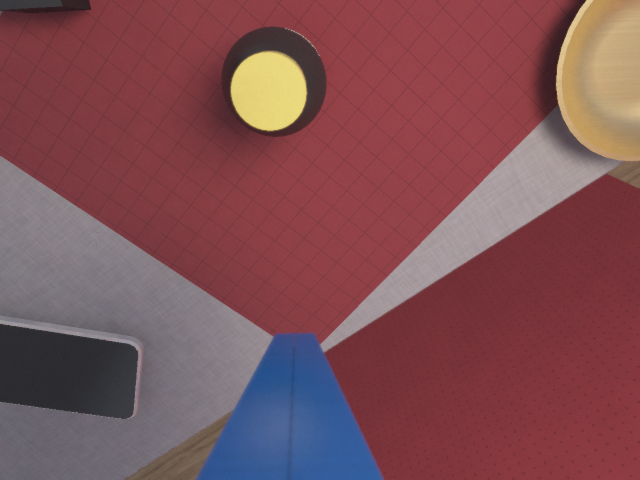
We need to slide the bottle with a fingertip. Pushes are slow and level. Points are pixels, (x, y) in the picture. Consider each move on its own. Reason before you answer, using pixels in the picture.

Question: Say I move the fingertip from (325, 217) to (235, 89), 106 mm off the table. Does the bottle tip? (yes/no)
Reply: Center of mass: (277, 78)
The push is 106 mm up, and the edge of the base is 23 mm past the center of mass.
Tipping takes table friction over about 0.2, and most tables have more.
Answer: yes

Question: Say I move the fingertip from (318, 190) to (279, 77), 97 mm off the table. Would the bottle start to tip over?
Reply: Center of mass: (277, 78)
The push is 97 mm up, and the edge of the base is 23 mm past the center of mass.
Tipping takes table friction over about 0.2, and most tables have more.
Answer: Yes.
